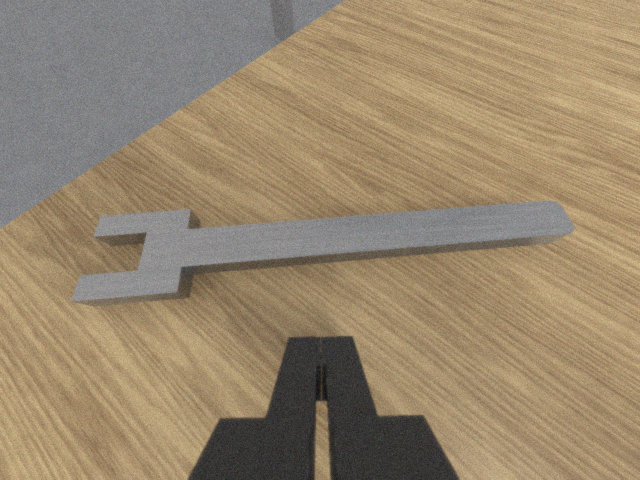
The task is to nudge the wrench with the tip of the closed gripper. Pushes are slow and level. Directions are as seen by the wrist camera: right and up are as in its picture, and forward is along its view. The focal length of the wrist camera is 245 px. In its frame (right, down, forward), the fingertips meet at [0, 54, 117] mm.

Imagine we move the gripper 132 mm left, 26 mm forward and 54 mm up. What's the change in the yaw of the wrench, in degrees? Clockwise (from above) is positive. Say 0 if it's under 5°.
18

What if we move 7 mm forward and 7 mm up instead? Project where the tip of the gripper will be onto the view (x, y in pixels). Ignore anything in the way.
[320, 330]

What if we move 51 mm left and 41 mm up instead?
[214, 265]
